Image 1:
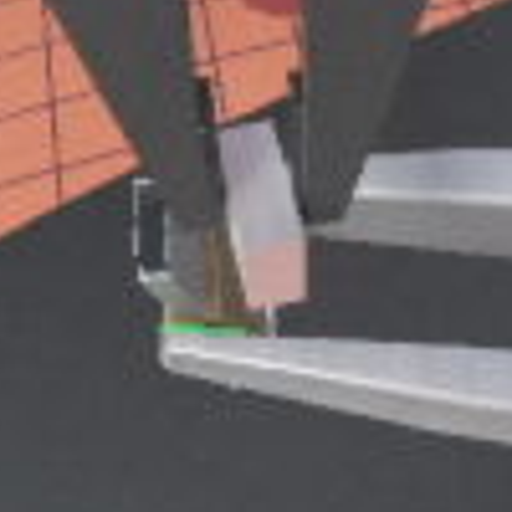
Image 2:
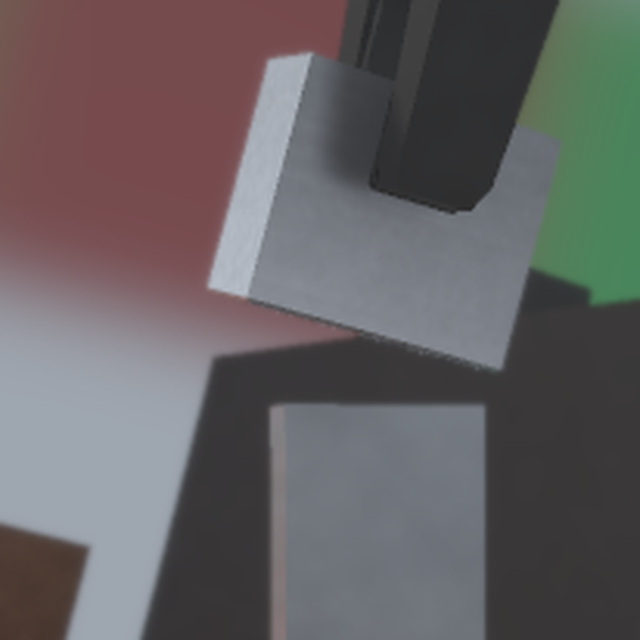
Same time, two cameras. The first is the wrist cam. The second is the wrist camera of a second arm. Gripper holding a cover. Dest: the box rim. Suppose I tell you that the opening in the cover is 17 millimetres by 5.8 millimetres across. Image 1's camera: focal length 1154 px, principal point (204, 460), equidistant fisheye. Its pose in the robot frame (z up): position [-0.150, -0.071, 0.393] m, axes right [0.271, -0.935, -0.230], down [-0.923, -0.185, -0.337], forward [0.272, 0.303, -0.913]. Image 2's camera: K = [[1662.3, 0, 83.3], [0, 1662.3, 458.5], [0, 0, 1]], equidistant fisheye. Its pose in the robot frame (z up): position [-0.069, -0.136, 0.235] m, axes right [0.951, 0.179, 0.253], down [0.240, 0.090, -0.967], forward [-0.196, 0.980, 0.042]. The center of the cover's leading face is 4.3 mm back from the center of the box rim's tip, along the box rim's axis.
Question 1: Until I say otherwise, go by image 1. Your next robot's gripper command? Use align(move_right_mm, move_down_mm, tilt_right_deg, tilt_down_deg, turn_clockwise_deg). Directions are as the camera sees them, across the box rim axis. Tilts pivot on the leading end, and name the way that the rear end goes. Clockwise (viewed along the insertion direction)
align(-17.5, -5.3, -7, 15, 9)
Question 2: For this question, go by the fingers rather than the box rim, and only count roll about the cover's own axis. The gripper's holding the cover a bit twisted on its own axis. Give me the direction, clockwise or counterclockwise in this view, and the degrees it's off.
Counterclockwise, 9°
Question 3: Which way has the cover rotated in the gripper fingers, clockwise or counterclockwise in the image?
Counterclockwise
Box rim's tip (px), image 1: (151, 227)
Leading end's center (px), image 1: (262, 247)
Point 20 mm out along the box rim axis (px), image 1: (113, 187)
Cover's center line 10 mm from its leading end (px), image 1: (259, 210)
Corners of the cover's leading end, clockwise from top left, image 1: (221, 198), (274, 187), (305, 300), (249, 311)
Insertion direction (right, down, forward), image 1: [0.21, 0.08, 0.97]
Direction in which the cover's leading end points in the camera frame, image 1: [0.08, 0.34, 0.94]
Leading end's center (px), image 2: (353, 332)
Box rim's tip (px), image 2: (377, 405)
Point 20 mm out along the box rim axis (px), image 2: (372, 155)
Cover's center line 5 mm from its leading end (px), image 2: (372, 261)
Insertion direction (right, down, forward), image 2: [0.01, 1.00, -0.01]
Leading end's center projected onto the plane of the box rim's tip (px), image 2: (354, 396)
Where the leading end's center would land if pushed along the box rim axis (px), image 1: (267, 255)
